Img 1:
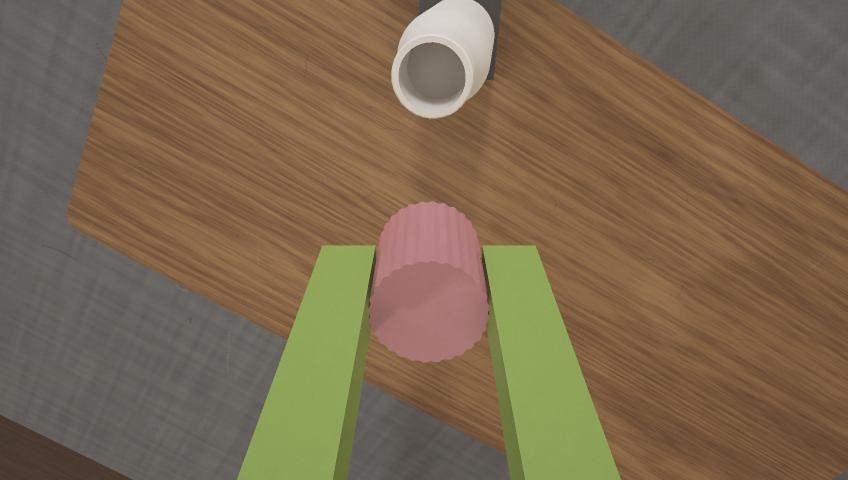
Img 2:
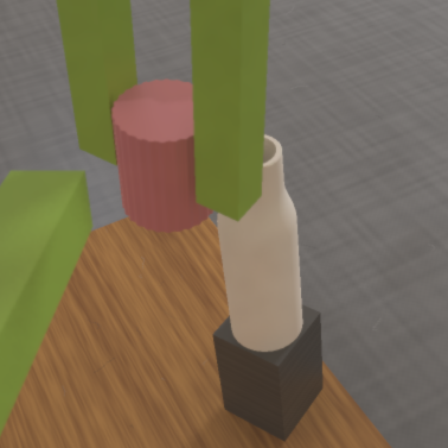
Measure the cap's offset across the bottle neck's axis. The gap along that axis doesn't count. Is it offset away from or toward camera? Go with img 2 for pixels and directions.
Toward
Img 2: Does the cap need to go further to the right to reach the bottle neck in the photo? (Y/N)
Y
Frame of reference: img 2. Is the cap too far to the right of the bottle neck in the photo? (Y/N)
N
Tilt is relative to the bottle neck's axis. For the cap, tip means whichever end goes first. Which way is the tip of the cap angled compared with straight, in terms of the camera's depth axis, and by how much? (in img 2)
Away from the camera, 5°
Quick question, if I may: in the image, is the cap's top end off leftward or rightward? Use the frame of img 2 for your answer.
It is off 5° rightward.
